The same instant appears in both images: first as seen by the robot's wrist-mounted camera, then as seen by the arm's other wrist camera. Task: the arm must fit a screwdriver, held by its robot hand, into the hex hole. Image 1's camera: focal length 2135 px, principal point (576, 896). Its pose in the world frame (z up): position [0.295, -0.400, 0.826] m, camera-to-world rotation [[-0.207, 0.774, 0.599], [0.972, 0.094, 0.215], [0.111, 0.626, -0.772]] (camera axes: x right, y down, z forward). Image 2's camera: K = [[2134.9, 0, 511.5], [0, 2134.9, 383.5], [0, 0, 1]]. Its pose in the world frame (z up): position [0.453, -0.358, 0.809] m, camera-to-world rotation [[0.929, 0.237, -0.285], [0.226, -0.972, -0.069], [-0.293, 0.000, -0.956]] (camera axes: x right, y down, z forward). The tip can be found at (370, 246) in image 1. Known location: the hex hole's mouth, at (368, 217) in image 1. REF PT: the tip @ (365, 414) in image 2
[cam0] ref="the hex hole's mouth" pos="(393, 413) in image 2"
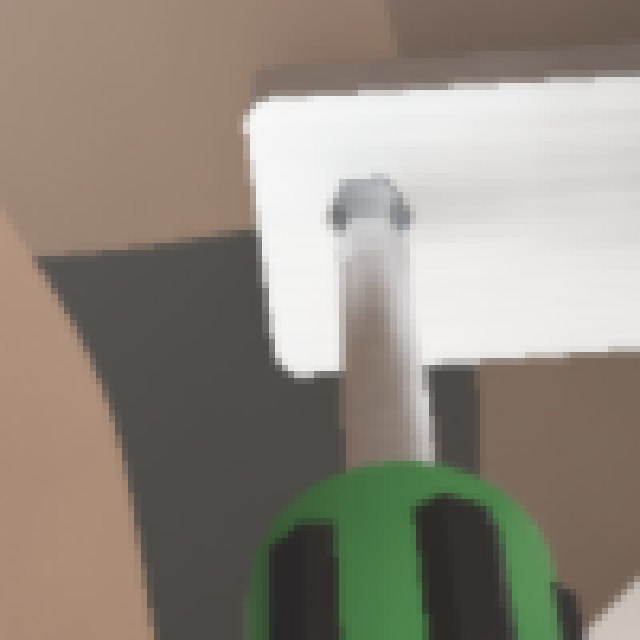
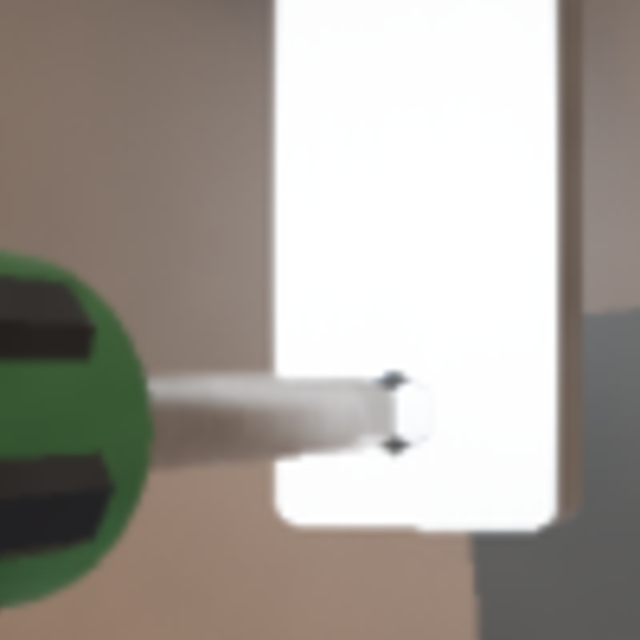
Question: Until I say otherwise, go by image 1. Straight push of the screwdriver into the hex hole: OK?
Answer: Yes. It's lined up and straight, so slide it straight in.

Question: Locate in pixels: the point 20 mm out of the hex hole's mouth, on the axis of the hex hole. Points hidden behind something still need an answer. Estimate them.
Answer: (375, 294)

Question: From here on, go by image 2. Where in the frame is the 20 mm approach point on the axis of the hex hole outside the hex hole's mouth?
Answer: (320, 416)

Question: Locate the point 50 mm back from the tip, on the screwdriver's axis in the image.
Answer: (132, 423)

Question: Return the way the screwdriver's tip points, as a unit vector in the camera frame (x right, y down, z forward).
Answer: [0.29, 0.00, 0.96]

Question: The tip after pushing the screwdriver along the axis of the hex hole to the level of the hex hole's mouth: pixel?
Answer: (393, 413)

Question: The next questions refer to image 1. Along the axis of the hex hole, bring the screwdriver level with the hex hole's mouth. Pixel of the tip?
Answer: (368, 217)
